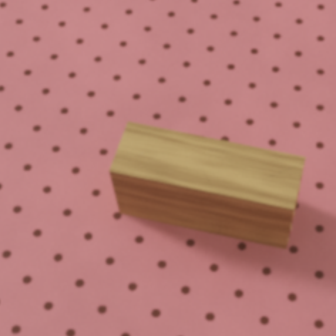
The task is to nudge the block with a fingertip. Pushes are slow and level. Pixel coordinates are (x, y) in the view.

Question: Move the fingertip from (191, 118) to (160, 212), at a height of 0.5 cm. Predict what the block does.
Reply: It slides, and turns counterclockwise by about 40° (seen from above).

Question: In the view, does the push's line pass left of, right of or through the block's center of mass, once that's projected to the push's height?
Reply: Left of it

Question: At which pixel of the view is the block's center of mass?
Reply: (208, 186)

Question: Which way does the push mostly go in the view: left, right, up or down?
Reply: down
